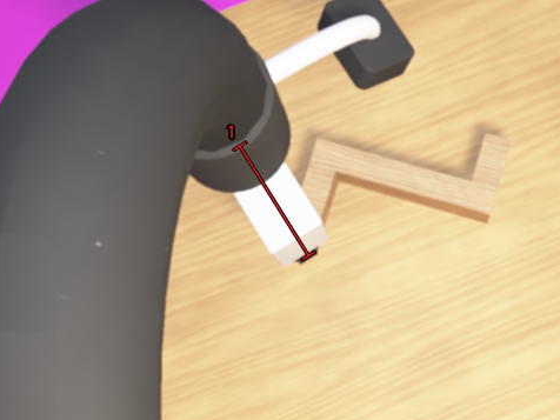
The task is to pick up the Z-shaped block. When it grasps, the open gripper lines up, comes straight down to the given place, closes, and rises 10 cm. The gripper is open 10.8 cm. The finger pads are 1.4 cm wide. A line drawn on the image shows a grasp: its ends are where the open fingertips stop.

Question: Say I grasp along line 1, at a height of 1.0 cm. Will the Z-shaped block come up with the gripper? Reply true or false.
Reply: false
